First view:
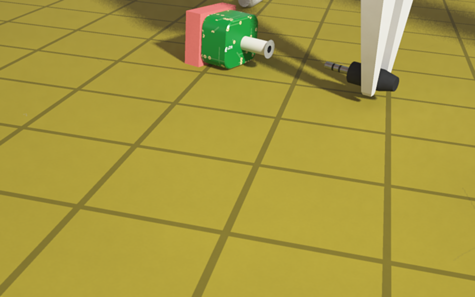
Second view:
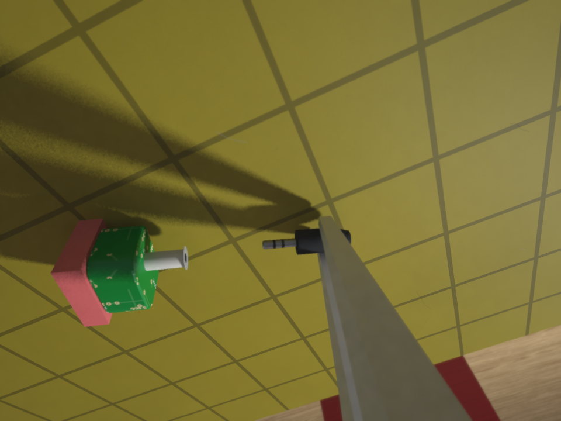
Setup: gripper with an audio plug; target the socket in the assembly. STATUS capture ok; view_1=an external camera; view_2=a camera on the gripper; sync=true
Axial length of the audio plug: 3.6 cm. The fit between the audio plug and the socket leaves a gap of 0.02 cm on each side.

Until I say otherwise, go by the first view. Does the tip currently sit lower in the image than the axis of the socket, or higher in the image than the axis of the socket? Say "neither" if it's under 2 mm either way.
neither
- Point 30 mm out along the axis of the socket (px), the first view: (322, 62)
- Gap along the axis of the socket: 31 mm
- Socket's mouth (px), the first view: (269, 49)
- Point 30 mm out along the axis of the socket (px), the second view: (261, 250)
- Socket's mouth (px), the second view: (185, 257)
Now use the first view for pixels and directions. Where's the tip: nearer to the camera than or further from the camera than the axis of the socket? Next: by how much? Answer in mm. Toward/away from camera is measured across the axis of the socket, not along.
2 mm further
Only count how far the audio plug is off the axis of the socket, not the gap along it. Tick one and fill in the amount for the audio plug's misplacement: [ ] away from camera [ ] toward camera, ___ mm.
Away from camera, 2 mm
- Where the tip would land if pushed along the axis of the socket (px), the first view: (271, 51)
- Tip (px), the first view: (325, 64)
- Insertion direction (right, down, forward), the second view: [-0.99, 0.08, -0.09]
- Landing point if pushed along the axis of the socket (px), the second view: (185, 252)
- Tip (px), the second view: (262, 245)
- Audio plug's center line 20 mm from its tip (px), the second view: (311, 241)
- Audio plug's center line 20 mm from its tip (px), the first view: (363, 75)
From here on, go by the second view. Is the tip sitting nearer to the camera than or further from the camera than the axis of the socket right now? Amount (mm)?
0 mm
